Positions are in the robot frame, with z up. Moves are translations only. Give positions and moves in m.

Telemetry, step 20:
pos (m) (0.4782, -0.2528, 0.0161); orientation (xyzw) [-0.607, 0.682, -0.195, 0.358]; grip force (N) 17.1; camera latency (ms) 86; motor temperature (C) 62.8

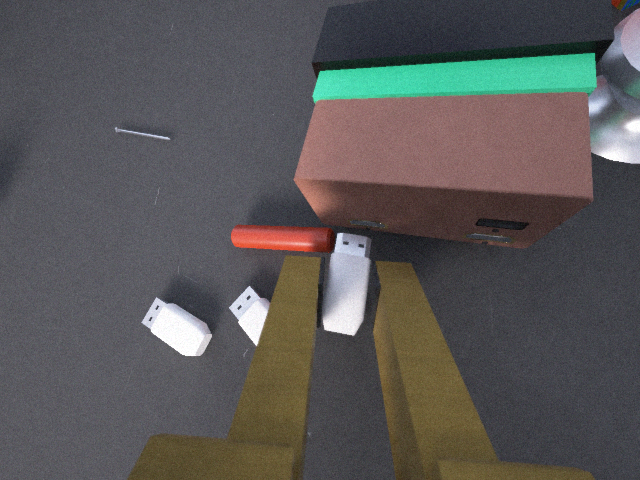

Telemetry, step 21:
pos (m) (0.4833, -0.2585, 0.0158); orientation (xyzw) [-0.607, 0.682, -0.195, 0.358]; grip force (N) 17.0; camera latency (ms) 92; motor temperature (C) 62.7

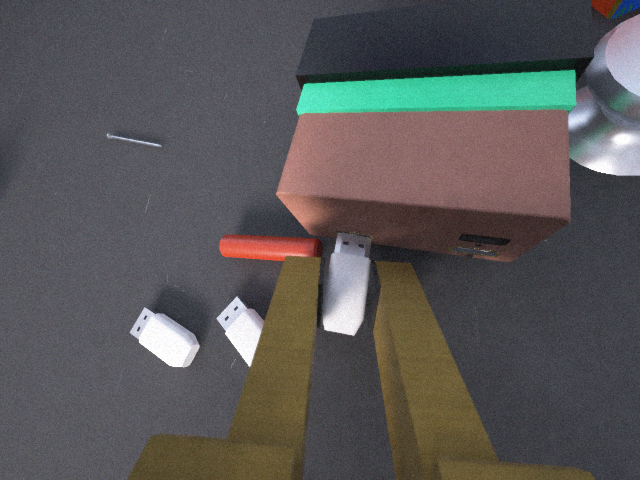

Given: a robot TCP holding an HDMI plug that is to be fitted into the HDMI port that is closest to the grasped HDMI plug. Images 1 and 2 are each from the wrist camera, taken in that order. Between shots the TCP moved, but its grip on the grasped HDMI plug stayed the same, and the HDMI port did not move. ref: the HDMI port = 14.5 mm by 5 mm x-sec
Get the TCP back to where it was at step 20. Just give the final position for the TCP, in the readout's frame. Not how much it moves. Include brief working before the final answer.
Now at (0.4833, -0.2585, 0.0158)
Move by (-0.0051, 0.0057, 0.0003)
x: 0.4833 - 0.0051 = 0.4782
y: -0.2585 + 0.0057 = -0.2528
z: 0.0158 + 0.0003 = 0.0161
So: (0.4782, -0.2528, 0.0161)
